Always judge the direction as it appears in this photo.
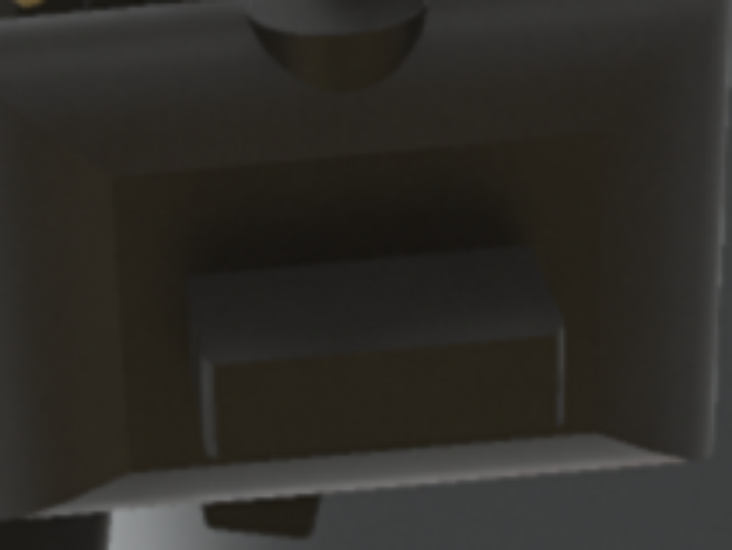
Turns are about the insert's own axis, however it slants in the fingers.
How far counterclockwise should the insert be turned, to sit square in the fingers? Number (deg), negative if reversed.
-13
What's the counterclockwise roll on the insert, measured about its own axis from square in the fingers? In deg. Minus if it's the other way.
13
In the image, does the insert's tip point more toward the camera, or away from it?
Toward
